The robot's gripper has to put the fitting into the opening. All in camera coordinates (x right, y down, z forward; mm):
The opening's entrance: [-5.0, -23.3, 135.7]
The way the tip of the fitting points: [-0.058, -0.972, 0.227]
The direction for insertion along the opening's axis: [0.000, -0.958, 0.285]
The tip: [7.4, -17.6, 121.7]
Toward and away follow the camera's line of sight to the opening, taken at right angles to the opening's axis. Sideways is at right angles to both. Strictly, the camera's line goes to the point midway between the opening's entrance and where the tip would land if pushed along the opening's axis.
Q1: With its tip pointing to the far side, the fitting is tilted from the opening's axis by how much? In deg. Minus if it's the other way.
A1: -3

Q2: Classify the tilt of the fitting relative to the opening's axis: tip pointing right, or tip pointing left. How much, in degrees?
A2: 3 degrees left

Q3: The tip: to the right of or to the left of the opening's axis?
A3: right

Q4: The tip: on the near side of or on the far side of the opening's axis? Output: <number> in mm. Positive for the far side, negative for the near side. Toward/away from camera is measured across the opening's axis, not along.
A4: -11.7
